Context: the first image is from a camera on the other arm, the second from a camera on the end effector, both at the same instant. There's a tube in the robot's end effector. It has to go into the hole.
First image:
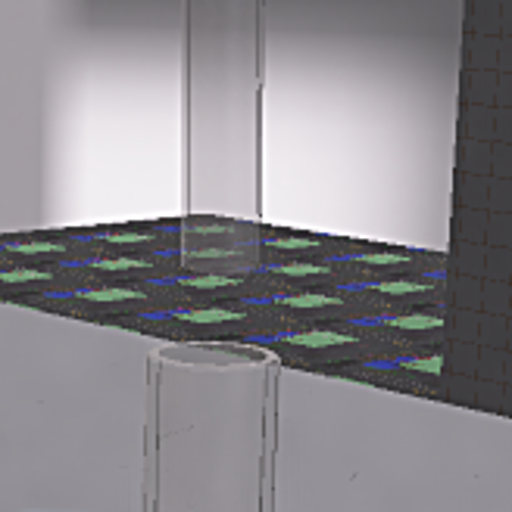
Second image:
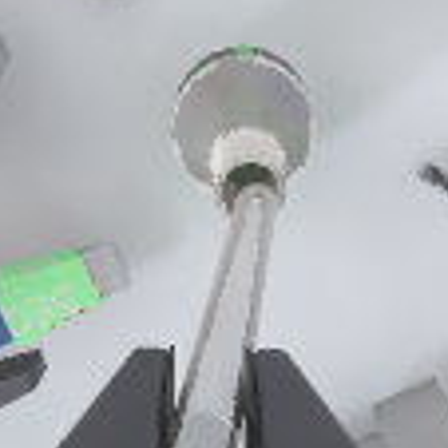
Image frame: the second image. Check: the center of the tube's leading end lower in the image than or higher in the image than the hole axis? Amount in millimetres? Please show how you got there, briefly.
Tip at x=257, y=204, hole at x=250, y=191
Gap along the axis ≈ 10.6 mm
Pushed straight in, it lands at x=255, y=192
Its miss has a component of 1.6 px down in the image
Scale that way ≈ 4.32 px/mm
Offset = 1.6 / 4.32 = 0.4 mm
Answer: 0.4 mm lower
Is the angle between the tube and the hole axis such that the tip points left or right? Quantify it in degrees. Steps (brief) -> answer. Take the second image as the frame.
Tip at x=257, y=204
50 mm back along its center line: x=240, y=275
If it were straight, that would be at x=266, y=275
The difference has a component of 25.2 px left
At about 5.52 px/mm, that's 25.2 / 5.52 = 4.6 mm
Its tail end leans asin(4.6 / 50) = 5° that way, so its tip points right
Answer: 5° right
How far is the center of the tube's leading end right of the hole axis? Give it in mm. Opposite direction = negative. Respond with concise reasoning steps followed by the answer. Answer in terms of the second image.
Tip at x=257, y=204, hole at x=250, y=191
Gap along the axis ≈ 10.6 mm
Pushed straight in, it lands at x=255, y=192
Its miss has a component of 5.2 px right
Scale that way ≈ 4.43 px/mm
Offset = 5.2 / 4.43 = 1.2 mm
Answer: 1.2
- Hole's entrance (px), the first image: x=213, y=354
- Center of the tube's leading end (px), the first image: x=222, y=266
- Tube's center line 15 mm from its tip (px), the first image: x=222, y=141
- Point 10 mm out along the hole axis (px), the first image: x=215, y=272
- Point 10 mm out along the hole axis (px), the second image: x=251, y=202
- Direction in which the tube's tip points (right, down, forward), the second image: [0.09, -0.35, 0.93]
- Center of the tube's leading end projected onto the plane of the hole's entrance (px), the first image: x=219, y=352
